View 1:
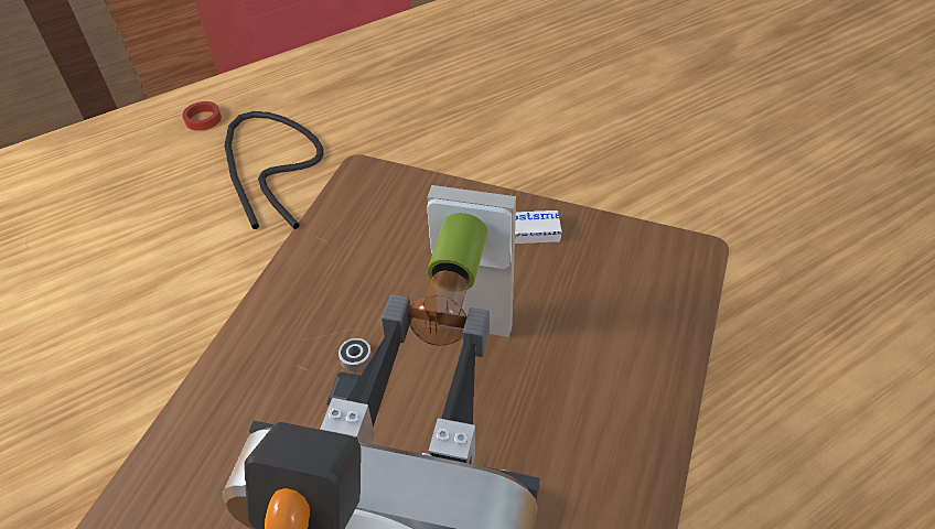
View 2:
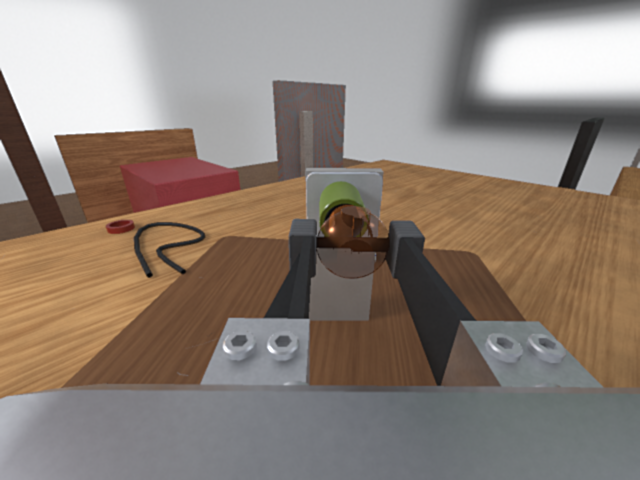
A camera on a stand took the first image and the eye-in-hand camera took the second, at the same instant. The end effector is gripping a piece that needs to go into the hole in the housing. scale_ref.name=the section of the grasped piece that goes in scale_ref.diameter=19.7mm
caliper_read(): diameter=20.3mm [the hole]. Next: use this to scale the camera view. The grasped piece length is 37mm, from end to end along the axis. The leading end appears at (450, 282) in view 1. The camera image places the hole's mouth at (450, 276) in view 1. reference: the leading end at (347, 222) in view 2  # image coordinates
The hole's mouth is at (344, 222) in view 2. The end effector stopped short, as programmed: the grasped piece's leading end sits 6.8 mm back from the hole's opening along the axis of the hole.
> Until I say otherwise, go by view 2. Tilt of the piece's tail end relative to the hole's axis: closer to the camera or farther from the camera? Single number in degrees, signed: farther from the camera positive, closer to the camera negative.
-1
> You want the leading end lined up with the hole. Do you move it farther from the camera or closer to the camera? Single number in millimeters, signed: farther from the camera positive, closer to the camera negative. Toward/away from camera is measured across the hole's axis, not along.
2
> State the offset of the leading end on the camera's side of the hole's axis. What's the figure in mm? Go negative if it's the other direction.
2
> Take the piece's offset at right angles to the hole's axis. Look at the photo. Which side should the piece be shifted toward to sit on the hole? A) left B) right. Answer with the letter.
A
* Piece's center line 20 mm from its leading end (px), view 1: (441, 310)
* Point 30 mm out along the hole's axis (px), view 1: (437, 318)
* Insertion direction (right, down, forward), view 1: [0.22, -0.73, 0.65]
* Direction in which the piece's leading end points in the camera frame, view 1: [0.22, -0.72, 0.66]
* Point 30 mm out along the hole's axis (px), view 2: (348, 248)
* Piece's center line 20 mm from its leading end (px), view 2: (351, 238)
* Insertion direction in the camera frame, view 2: [-0.01, -0.44, 0.90]
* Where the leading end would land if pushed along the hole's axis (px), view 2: (346, 217)
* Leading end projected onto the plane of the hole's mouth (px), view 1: (453, 273)
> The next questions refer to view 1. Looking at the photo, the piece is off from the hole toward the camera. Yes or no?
Yes
